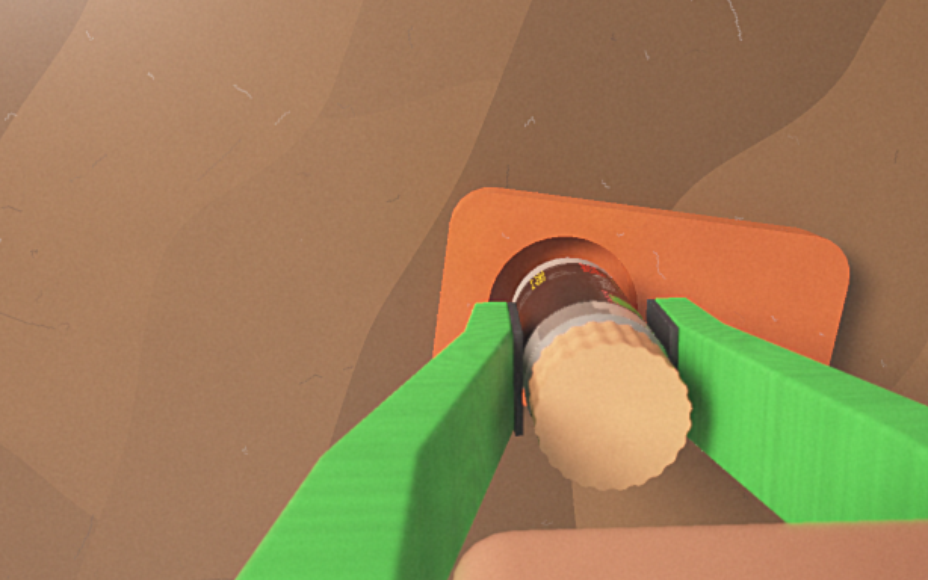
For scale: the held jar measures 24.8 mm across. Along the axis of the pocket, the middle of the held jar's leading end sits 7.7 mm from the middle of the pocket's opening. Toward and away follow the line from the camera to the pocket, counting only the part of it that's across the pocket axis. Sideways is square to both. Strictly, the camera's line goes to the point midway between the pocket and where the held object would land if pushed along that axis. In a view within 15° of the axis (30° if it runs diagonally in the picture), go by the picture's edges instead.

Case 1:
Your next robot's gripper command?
It's lined up and straight, so guide it straight in.

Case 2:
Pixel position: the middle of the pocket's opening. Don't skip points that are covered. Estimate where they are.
(562, 310)

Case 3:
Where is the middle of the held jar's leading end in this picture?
(566, 310)

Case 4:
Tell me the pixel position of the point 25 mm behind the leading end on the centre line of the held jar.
(581, 345)

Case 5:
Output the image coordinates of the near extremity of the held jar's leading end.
(548, 269)

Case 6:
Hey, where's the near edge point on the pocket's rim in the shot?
(533, 242)

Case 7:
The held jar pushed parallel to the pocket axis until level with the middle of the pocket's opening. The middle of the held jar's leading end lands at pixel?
(562, 302)
